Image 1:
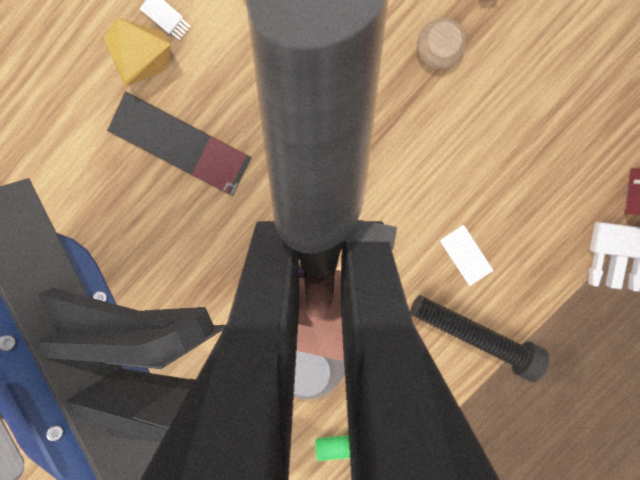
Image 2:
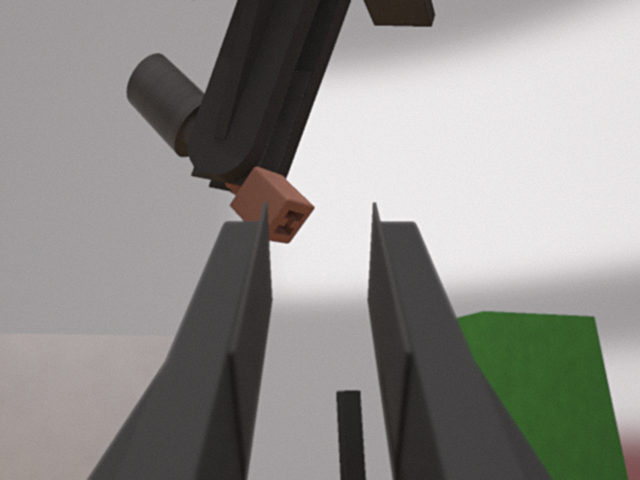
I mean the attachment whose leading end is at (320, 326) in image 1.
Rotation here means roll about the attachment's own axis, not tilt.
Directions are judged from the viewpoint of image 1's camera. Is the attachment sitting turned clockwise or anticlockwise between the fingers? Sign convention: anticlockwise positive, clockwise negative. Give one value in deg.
-13
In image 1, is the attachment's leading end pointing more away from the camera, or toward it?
Away
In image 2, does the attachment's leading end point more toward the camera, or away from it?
Toward
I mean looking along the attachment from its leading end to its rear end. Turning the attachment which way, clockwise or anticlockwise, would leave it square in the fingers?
Clockwise
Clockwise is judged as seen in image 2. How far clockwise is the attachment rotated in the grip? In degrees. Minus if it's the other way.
-13
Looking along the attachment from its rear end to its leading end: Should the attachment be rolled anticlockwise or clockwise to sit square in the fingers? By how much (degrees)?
Anticlockwise, 13°
